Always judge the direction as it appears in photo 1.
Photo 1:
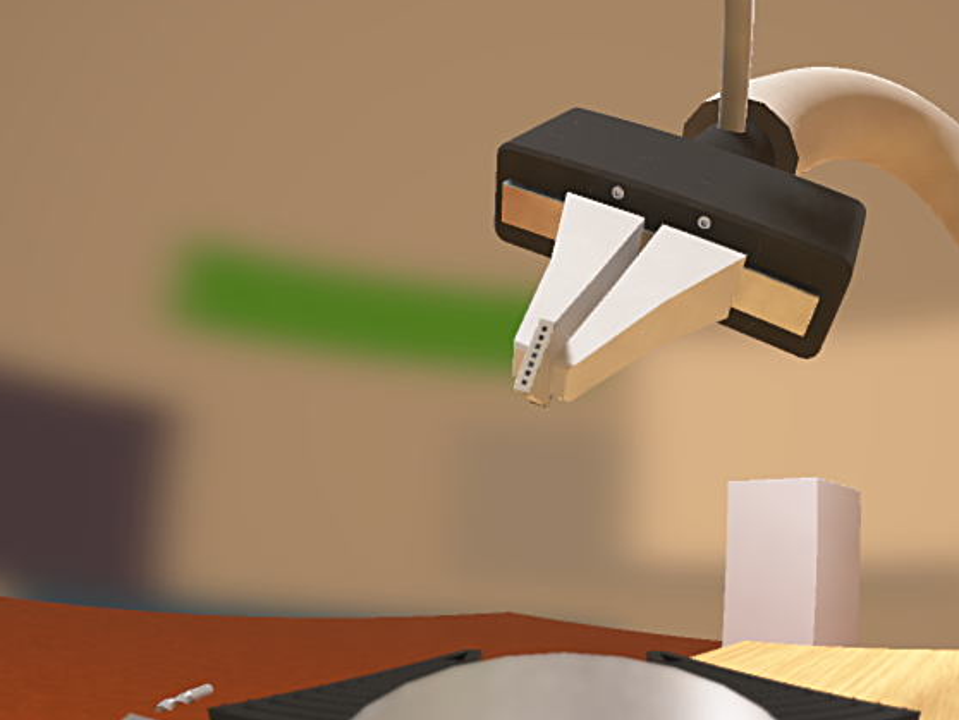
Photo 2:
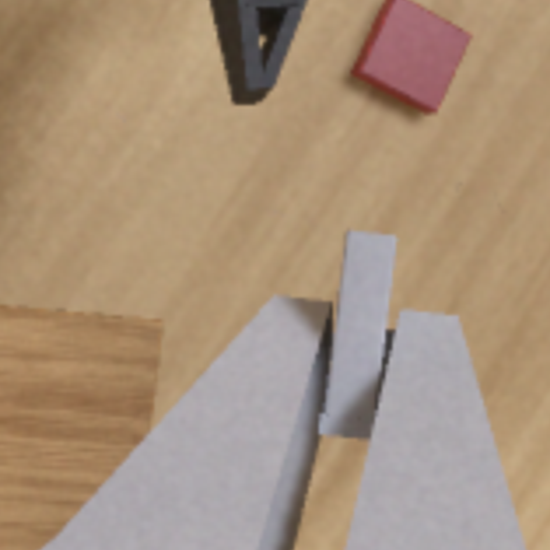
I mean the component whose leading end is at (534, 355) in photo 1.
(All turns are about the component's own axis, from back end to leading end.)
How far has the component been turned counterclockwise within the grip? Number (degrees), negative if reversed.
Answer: 5.4
